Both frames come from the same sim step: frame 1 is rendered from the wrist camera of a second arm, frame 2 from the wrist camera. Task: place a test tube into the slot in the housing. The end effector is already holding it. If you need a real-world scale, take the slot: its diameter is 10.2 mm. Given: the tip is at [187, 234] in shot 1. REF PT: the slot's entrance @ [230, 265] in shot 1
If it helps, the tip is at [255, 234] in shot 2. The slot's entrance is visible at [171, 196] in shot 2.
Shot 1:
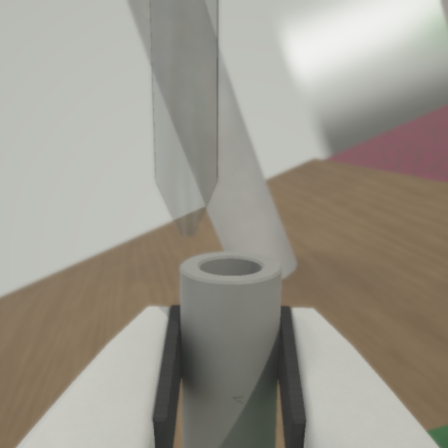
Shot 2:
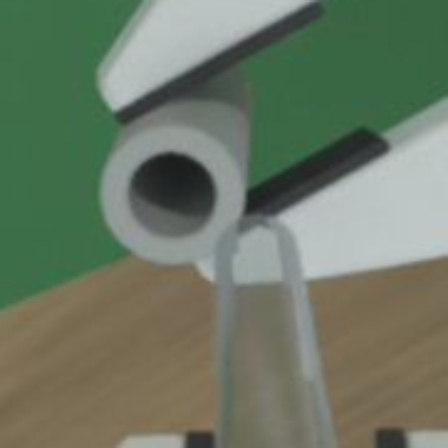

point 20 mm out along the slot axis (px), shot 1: [231, 141]
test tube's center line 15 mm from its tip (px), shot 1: [185, 132]
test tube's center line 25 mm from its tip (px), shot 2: [261, 306]
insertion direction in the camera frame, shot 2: [0.01, -0.34, 0.94]
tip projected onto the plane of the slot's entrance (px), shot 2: [256, 216]
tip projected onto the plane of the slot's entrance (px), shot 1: [187, 279]
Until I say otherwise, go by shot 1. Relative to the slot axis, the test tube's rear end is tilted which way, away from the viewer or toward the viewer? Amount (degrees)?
3° toward
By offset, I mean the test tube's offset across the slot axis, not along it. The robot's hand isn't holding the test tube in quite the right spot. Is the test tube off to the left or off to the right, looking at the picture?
It's off to the left.
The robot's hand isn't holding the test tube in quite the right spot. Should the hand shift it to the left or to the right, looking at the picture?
It should shift it to the right.
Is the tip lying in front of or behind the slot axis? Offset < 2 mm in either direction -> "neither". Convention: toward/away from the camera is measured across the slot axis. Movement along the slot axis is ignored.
in front
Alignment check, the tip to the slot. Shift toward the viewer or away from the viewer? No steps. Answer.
away
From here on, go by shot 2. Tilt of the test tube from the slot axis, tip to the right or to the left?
left
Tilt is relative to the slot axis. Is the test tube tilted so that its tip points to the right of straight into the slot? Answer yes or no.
no
